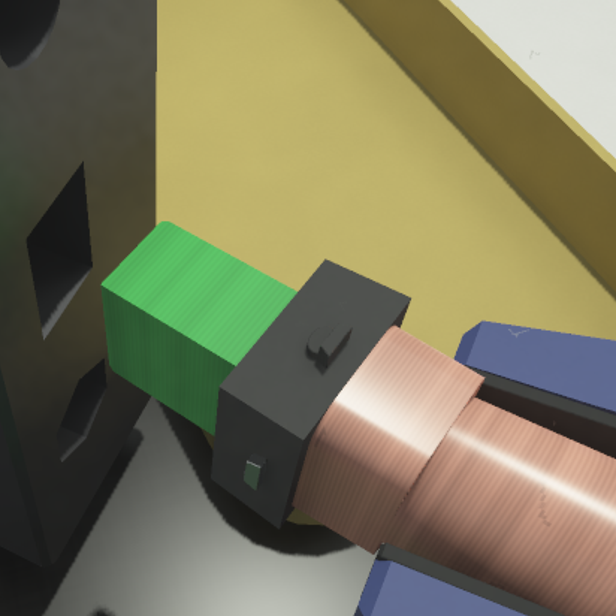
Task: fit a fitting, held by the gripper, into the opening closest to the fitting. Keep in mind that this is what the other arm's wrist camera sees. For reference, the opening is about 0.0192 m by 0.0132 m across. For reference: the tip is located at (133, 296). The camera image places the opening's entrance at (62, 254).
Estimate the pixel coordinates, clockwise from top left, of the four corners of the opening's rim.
(83, 160), (92, 267), (43, 340), (25, 239)

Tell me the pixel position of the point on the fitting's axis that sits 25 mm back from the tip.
(308, 400)

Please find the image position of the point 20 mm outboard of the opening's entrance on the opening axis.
(214, 312)

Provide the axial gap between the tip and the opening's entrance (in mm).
9

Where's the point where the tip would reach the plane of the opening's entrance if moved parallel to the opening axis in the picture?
(72, 272)

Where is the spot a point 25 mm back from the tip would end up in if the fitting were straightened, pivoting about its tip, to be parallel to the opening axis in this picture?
(327, 370)

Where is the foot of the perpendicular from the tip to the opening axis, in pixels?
(127, 279)

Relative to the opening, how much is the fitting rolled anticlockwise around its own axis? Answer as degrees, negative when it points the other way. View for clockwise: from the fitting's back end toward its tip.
1.5

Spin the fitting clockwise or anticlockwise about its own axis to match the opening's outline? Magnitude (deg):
1.5 degrees clockwise

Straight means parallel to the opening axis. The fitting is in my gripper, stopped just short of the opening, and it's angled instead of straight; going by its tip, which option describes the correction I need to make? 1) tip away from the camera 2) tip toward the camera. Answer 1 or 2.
2

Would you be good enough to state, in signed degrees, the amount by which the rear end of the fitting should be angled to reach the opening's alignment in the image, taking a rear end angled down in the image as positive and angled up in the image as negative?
-9.0°

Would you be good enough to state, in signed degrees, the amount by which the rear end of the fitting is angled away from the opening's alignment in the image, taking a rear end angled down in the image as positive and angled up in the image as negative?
+9.0°

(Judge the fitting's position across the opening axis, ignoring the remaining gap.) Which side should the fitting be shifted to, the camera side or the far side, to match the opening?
The camera side, 5 mm.

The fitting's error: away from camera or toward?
Away from the camera.

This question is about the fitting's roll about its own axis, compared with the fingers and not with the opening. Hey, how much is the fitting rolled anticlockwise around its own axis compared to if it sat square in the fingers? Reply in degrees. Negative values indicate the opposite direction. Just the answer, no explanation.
4.7

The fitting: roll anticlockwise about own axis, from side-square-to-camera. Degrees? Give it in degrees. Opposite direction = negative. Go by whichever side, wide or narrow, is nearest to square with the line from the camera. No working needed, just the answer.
-29.5
